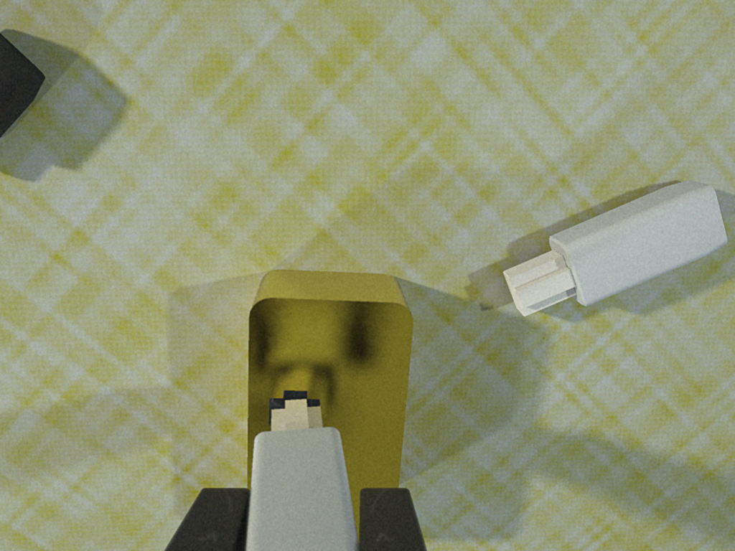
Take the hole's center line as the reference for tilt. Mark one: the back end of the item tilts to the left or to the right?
right
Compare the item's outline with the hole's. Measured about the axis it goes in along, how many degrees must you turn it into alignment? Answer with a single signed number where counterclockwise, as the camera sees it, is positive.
-4 degrees
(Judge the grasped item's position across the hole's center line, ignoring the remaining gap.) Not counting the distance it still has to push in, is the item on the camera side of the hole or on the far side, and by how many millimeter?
On the far side, 0.9 mm.
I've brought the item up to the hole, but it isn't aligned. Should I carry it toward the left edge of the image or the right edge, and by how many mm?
The left edge, 0.6 mm
